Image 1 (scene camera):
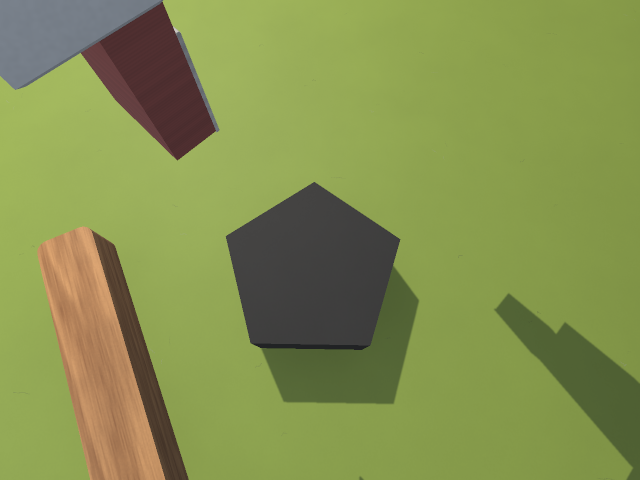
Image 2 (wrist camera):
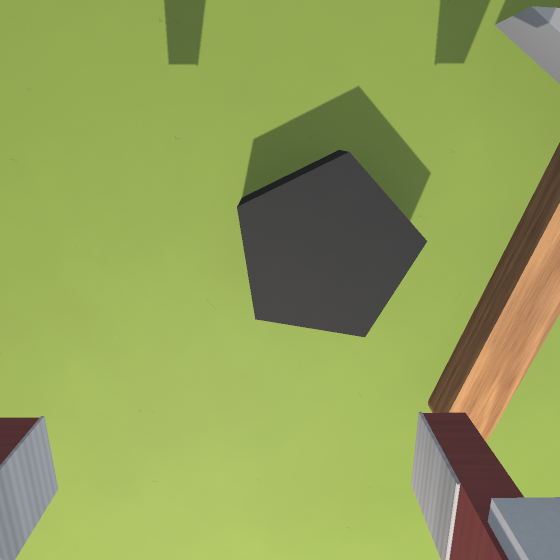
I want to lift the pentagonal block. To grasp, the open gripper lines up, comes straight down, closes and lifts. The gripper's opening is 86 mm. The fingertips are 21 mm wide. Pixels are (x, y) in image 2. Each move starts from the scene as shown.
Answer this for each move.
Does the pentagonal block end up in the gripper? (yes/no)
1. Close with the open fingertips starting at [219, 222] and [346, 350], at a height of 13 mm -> no
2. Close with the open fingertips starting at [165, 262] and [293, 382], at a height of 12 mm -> no
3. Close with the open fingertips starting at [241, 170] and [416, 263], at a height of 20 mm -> yes
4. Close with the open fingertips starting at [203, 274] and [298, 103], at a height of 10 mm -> no
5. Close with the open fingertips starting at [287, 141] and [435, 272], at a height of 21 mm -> yes
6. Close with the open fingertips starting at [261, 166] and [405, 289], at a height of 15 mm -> yes
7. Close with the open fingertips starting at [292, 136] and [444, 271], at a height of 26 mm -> yes
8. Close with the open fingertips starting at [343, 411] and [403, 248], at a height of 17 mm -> no
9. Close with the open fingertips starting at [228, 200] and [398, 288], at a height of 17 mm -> yes
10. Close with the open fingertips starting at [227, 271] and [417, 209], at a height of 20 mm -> yes
